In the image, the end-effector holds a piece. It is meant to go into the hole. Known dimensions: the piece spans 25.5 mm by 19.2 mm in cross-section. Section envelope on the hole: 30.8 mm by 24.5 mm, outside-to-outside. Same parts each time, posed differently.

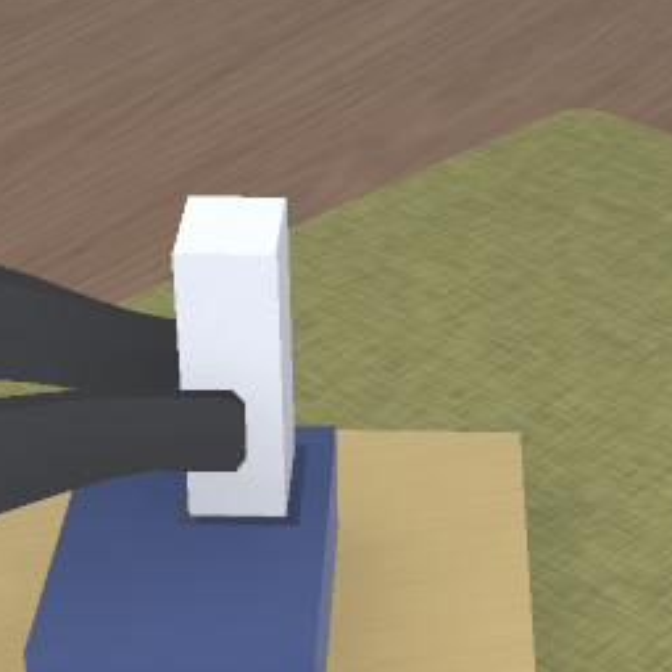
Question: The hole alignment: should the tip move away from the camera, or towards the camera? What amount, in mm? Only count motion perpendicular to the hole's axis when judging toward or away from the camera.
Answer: 0.0 mm

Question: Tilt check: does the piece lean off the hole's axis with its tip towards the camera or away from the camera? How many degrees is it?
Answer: 0.0°

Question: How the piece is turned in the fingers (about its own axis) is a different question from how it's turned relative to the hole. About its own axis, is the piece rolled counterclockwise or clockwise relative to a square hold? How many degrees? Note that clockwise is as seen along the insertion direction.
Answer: 0.0°

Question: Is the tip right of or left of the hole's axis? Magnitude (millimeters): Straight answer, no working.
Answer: 0.0 mm

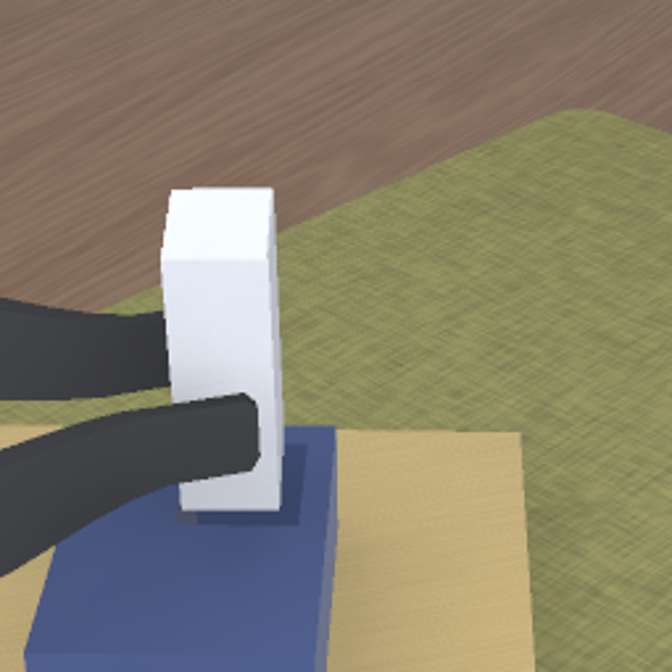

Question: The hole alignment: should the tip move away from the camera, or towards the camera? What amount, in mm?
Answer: away, 3.2 mm

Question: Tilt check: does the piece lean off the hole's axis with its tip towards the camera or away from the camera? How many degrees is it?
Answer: away, 5.3°

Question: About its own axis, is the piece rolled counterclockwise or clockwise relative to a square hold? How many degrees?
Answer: clockwise, 14.9°

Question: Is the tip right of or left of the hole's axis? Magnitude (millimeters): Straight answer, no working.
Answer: left, 1.7 mm

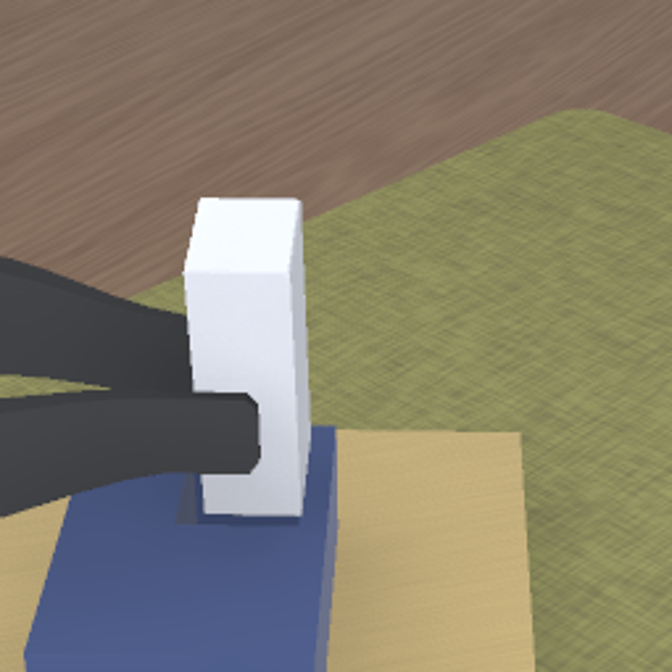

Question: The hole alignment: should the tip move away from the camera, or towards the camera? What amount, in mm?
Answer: away, 0.6 mm

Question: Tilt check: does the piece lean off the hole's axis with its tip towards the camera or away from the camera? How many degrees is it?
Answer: away, 6.6°

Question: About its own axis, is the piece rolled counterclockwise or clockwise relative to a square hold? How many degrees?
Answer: 0.0°

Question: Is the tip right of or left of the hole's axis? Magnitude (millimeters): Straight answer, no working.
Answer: right, 3.3 mm

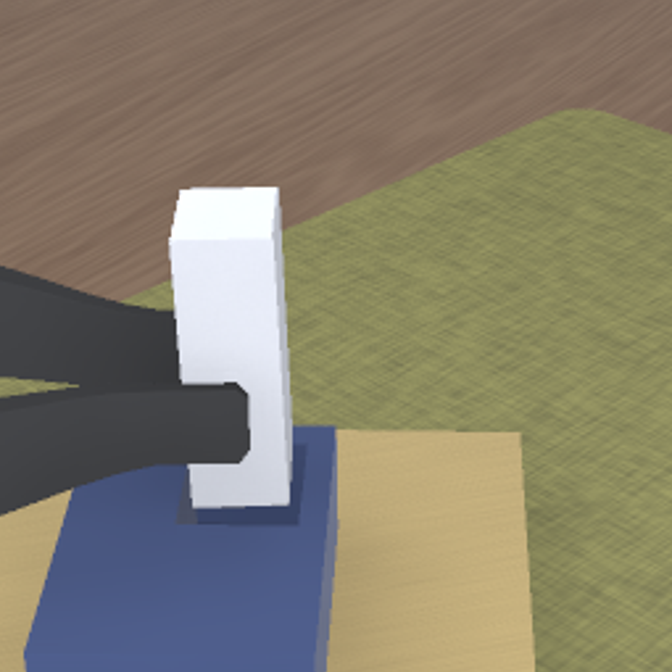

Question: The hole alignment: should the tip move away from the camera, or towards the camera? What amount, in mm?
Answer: towards, 1.6 mm

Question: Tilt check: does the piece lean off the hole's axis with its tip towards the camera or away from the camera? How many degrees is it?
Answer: towards, 2.2°

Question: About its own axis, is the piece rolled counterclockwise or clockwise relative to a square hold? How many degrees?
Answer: clockwise, 2.0°

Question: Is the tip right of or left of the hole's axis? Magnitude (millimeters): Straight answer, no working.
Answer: right, 0.3 mm
